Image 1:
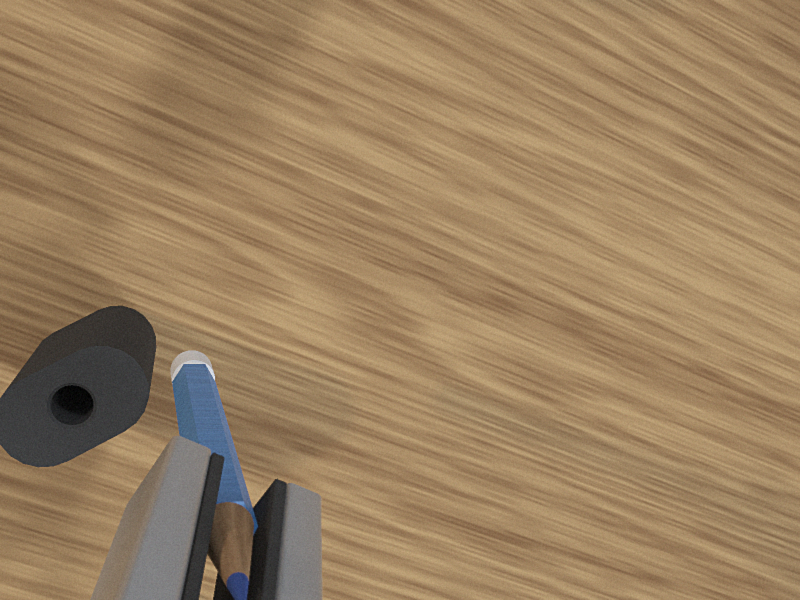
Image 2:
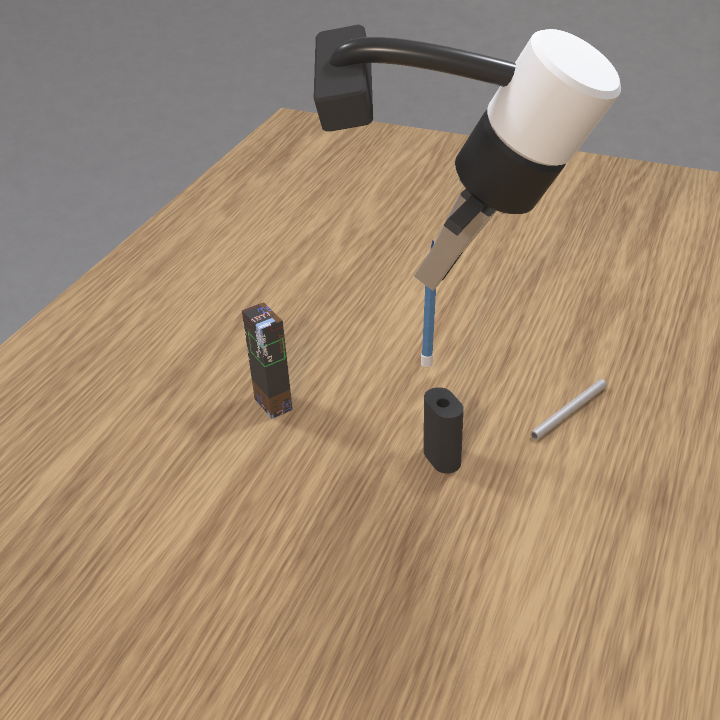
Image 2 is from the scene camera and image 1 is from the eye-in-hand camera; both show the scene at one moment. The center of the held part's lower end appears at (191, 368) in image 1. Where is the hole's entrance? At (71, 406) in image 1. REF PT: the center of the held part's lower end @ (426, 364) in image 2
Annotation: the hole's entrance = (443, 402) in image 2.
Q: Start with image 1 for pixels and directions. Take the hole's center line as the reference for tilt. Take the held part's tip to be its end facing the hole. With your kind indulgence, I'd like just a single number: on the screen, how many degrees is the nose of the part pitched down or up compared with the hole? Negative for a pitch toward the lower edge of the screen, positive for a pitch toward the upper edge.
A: +2°
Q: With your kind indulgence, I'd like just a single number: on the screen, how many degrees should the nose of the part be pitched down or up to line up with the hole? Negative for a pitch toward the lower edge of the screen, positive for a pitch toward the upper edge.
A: -2°
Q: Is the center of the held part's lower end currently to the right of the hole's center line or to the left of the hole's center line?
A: Right
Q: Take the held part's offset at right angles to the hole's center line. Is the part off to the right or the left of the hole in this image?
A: The right
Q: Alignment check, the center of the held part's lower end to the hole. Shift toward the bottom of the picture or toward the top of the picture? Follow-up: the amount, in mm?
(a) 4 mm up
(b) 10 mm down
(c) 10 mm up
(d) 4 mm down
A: b
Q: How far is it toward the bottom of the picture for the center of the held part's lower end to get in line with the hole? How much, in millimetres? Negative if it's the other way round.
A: +10
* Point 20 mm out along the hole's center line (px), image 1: (60, 431)
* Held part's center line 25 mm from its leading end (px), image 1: (198, 403)
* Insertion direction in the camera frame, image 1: [-0.21, -0.16, 0.96]
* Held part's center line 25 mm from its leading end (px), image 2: (428, 336)
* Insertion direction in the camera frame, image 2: [0.03, 0.78, 0.62]
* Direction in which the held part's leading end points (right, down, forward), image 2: [0.00, 0.81, 0.58]
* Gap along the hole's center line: 14 mm
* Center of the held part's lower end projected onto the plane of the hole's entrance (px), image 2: (426, 379)
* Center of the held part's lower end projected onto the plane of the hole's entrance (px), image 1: (190, 355)
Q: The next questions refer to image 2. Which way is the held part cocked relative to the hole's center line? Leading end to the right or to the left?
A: Left
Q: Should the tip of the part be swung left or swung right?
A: It should be swung right.
